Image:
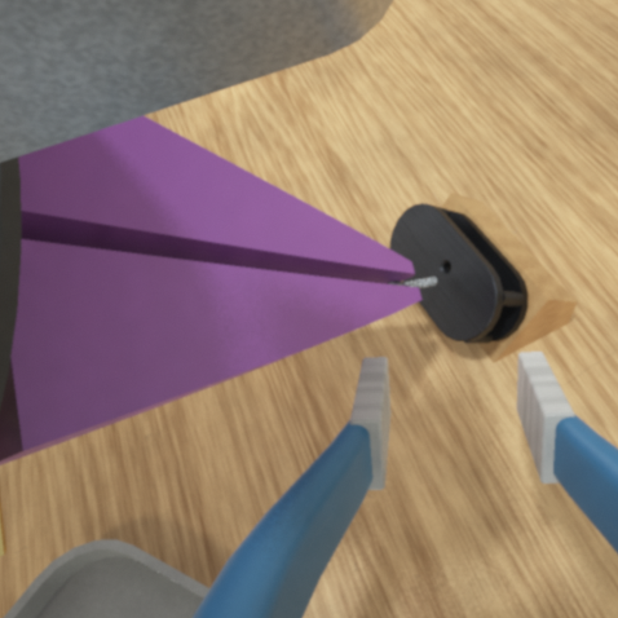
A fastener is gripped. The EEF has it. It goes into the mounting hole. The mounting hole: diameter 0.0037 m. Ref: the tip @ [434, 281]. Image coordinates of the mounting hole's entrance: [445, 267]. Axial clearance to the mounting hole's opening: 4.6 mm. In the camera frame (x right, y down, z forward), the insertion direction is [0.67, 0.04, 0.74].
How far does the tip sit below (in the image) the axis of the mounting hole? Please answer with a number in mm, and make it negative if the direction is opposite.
5
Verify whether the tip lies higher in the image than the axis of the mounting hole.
No
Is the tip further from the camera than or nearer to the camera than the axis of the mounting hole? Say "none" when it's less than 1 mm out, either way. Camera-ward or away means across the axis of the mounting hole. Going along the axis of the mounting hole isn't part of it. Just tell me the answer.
none
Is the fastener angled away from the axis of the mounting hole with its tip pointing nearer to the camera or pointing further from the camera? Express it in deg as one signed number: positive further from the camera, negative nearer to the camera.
12
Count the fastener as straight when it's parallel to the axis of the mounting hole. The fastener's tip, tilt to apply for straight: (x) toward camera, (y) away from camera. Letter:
x
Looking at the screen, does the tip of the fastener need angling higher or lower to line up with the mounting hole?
Lower
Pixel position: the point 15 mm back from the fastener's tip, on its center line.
[410, 285]
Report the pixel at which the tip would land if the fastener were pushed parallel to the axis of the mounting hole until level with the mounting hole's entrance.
[442, 282]
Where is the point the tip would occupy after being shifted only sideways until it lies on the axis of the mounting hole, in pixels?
[437, 265]
